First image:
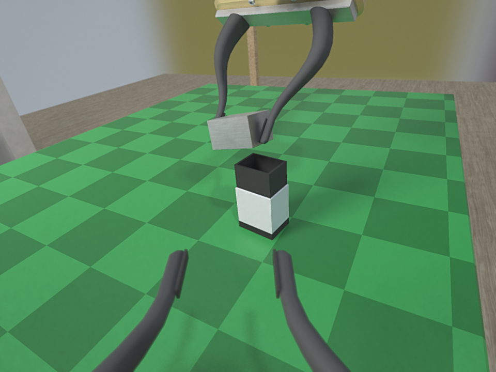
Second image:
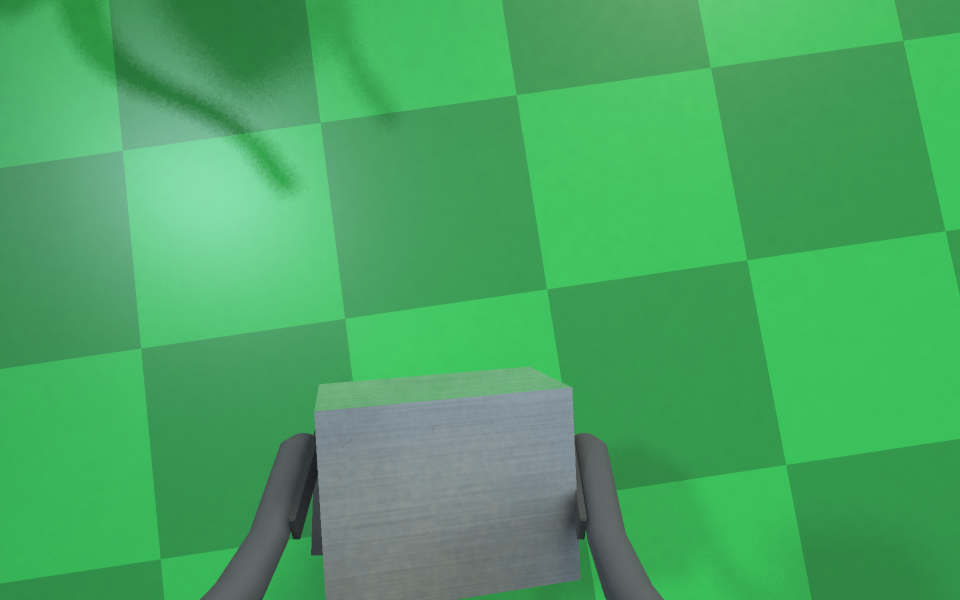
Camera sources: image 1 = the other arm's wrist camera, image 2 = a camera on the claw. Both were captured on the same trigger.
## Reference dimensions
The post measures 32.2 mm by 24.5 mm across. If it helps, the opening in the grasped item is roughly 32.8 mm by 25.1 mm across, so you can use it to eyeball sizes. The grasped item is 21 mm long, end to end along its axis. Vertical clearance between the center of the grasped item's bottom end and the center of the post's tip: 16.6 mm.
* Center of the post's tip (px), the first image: (260, 162)
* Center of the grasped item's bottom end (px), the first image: (243, 144)
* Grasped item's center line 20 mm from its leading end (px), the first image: (238, 117)
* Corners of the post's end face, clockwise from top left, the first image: (234, 164), (253, 152), (287, 161), (269, 174)
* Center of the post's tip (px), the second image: (396, 490)
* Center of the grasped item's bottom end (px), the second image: (431, 456)
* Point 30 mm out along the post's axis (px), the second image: (369, 531)
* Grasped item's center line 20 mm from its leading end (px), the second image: (452, 496)
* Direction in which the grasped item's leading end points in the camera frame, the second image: [-0.22, -0.03, 0.98]
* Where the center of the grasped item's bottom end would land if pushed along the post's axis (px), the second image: (438, 443)
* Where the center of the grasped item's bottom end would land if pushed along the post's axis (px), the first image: (245, 165)
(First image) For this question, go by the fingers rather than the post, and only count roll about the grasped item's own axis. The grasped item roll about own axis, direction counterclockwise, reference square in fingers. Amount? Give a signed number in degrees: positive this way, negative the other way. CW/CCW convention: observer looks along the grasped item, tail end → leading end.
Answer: 3
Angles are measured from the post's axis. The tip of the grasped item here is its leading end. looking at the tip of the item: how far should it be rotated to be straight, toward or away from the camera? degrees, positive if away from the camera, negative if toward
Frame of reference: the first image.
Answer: +14°
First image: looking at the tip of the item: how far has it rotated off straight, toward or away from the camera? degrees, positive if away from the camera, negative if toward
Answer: -14°
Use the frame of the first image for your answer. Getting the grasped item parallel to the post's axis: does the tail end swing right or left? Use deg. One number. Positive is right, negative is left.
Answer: 5
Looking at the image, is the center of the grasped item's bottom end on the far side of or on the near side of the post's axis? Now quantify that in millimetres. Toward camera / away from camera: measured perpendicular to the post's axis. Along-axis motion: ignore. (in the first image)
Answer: Near side, 2 mm
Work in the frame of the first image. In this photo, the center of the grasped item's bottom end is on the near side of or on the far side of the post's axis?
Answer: Near side
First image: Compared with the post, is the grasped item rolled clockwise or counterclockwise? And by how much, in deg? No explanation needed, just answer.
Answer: Counterclockwise, 4°
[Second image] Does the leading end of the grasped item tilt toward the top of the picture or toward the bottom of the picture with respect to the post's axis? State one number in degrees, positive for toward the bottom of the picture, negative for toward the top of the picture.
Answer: -7
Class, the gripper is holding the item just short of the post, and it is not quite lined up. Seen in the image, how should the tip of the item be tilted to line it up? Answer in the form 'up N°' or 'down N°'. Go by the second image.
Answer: down 7°
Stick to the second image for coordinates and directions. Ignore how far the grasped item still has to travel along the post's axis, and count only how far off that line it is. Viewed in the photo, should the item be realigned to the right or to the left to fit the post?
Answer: Left
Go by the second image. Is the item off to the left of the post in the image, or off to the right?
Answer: It's off to the right.
